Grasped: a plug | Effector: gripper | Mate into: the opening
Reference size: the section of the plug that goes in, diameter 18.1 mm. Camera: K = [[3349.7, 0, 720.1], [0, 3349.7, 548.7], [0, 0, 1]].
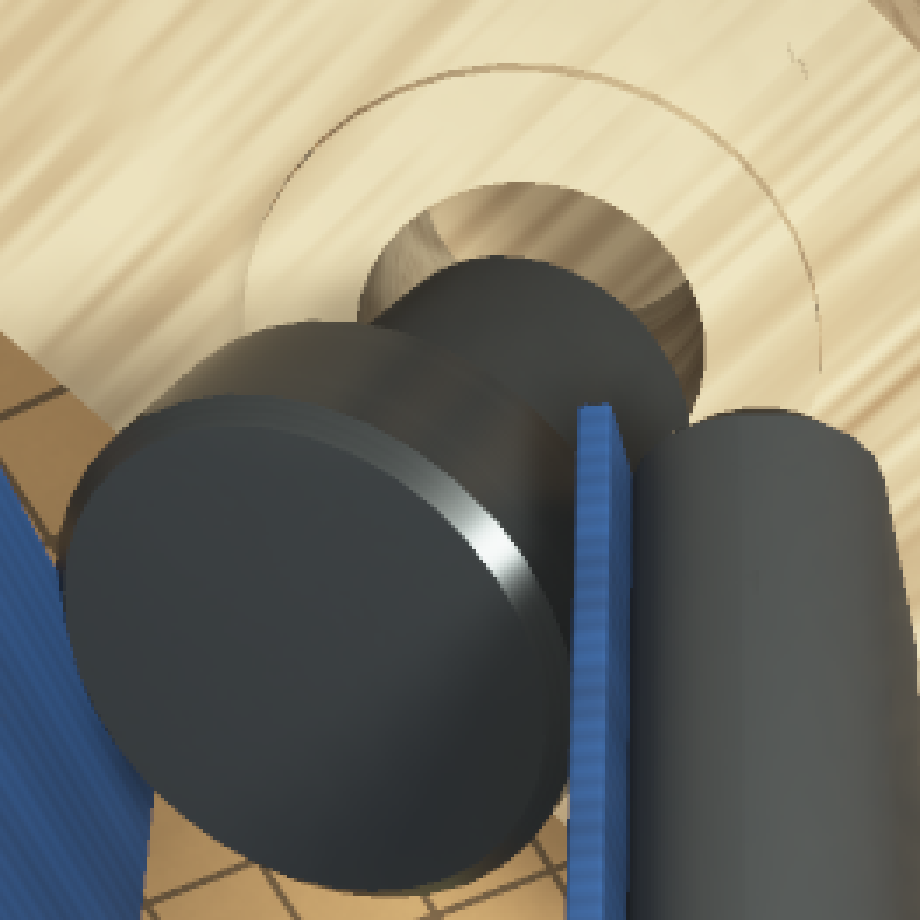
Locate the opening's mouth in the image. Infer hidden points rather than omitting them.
(530, 346)
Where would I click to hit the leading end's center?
(532, 413)
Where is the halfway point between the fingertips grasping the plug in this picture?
(353, 590)
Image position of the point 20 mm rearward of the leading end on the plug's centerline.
(350, 610)
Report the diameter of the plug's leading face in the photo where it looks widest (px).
343 px
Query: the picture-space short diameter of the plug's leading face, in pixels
273 px
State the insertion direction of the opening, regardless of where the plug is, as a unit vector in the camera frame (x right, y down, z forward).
[0.06, -0.47, 0.88]
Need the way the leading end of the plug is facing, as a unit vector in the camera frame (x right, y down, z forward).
[0.36, -0.47, 0.80]
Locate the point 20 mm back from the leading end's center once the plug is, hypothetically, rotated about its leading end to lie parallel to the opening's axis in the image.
(482, 610)
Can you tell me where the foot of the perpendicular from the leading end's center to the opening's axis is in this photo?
(508, 426)
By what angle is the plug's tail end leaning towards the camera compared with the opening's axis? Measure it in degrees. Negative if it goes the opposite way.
-6.8
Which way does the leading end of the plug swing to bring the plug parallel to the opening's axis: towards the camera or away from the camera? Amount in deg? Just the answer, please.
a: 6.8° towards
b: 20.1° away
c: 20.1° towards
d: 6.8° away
d
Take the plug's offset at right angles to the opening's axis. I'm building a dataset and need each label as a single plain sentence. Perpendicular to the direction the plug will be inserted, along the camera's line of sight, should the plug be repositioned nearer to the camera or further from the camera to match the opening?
It should be repositioned further from the camera.
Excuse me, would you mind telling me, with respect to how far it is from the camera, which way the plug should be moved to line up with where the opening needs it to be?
Farther from the camera
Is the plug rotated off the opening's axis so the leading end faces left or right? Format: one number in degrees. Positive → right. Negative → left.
16.4
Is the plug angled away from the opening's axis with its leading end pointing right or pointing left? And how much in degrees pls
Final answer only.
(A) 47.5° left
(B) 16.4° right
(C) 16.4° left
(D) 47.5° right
B
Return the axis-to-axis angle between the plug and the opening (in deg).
17.7°
